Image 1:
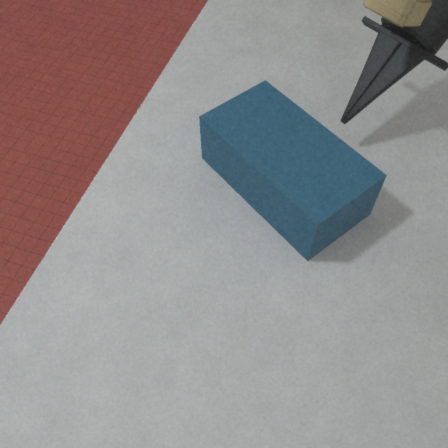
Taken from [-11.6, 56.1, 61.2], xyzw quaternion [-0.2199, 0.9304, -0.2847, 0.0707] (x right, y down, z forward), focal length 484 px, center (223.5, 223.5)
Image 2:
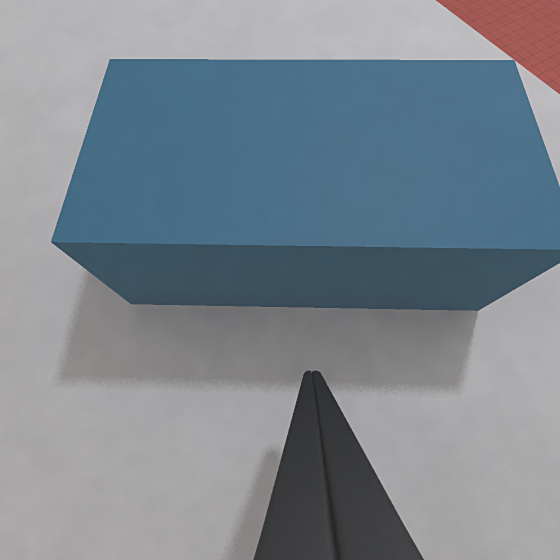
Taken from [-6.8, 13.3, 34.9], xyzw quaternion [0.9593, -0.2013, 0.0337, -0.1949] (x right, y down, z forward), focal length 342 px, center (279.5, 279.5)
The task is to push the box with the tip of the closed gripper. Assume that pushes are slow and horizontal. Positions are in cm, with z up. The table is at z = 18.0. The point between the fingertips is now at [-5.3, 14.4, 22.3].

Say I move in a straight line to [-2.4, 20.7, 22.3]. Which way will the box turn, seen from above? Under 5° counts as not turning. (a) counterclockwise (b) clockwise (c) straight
c
